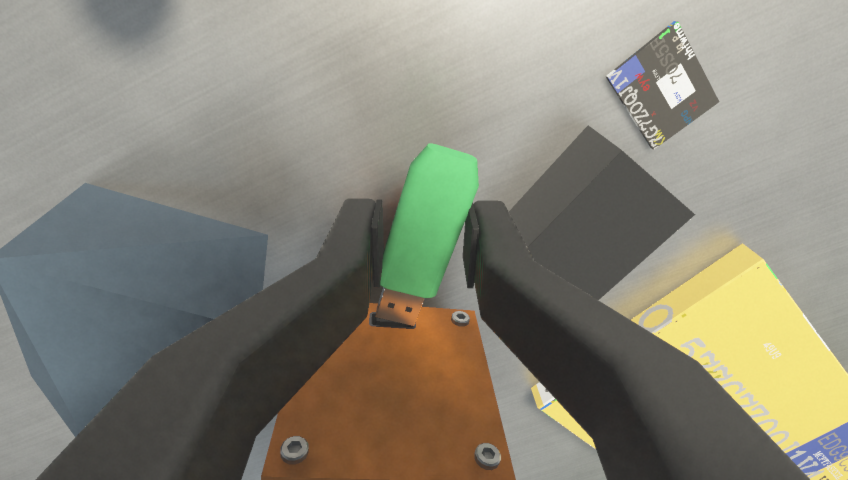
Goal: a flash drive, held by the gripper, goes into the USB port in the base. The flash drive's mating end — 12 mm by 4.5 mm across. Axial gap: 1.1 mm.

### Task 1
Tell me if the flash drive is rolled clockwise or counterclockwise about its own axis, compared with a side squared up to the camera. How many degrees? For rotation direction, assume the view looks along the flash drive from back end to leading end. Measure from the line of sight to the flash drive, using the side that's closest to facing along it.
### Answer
counterclockwise, 10°
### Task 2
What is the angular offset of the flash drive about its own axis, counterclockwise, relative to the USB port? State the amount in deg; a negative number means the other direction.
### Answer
-3
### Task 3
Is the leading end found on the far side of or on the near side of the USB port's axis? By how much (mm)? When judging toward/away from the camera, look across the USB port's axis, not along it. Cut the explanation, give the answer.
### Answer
far side, 0.3 mm
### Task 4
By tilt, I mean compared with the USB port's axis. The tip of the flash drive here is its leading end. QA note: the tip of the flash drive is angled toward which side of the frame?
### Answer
Left
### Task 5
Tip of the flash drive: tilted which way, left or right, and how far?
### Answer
9° to the left
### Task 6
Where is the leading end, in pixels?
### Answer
[395, 317]
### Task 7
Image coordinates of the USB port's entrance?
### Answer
[392, 320]
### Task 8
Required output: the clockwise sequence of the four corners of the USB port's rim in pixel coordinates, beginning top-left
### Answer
[371, 313], [413, 316], [413, 327], [371, 324]
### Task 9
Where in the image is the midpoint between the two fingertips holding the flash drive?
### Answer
[423, 228]
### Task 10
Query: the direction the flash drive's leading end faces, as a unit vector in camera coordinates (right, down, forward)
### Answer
[-0.29, 0.84, 0.46]
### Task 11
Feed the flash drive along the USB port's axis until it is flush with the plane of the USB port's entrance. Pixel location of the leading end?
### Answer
[394, 320]
